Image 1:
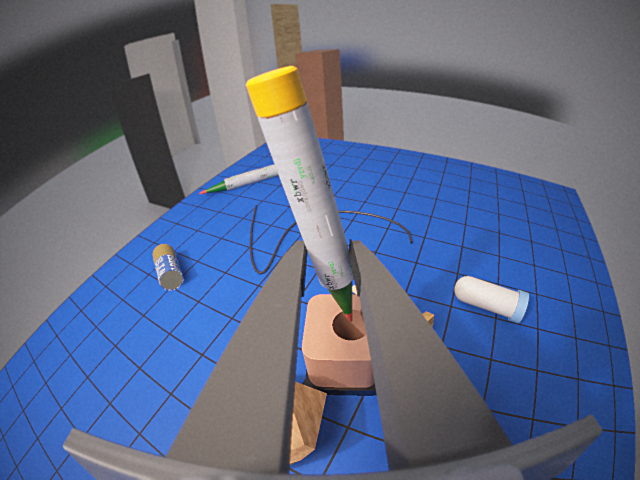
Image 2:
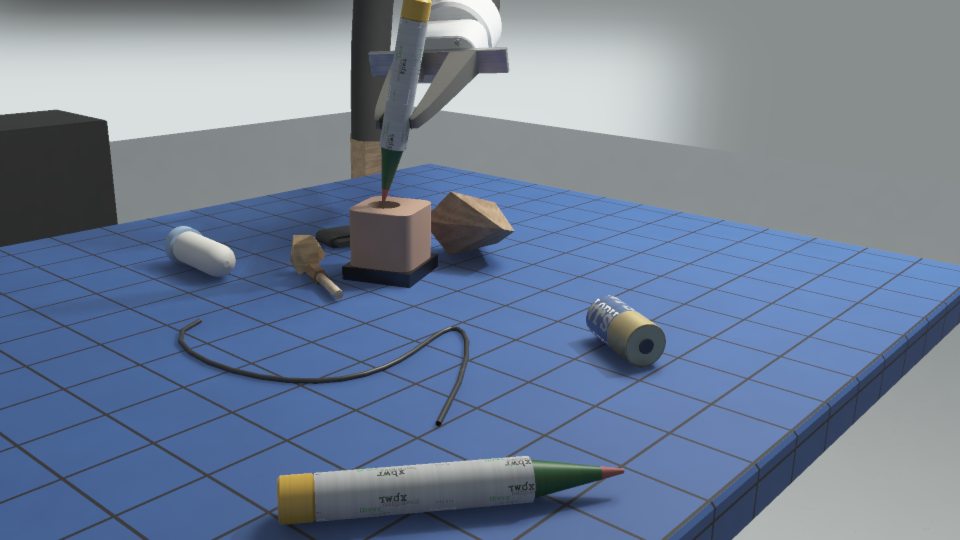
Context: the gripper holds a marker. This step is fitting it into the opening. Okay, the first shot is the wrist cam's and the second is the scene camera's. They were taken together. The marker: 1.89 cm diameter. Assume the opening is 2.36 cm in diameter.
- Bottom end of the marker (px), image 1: [351, 320]
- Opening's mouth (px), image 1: [351, 324]
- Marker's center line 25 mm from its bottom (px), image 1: [342, 294]
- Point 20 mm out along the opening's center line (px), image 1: [351, 304]
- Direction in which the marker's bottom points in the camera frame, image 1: [0.25, 0.75, 0.61]
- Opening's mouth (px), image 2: [384, 204]
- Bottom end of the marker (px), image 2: [383, 202]
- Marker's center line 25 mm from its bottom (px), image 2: [389, 168]
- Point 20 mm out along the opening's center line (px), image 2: [383, 177]
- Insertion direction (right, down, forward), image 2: [-0.02, 0.95, 0.30]
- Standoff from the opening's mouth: 2.2 mm
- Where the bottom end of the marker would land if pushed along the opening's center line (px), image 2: [383, 205]
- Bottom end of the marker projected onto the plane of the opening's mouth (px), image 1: [351, 322]
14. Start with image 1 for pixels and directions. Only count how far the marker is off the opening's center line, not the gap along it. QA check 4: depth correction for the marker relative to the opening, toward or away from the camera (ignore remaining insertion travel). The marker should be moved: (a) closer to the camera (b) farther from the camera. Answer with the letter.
a
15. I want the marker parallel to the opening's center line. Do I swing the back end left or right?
Right
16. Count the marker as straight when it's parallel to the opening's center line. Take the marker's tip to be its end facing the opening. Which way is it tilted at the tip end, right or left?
right
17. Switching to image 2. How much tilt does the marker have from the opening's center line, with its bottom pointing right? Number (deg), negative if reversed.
-10
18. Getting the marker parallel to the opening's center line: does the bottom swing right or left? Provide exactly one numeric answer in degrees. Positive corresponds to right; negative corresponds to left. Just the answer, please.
10
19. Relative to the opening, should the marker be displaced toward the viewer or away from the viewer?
Away from the viewer
